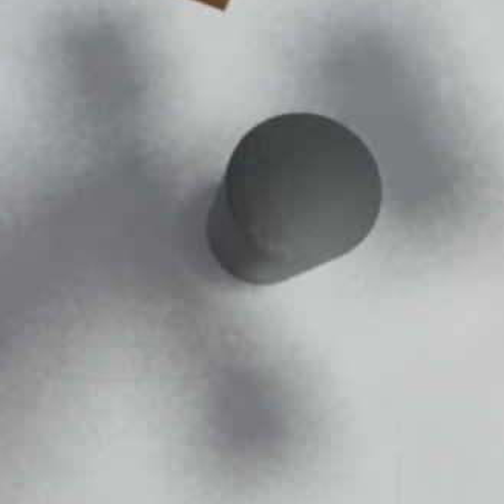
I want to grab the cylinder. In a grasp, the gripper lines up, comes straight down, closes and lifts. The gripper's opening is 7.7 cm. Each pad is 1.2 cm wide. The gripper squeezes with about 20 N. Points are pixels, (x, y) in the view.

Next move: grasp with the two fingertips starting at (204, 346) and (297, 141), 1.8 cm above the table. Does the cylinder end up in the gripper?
Yes.
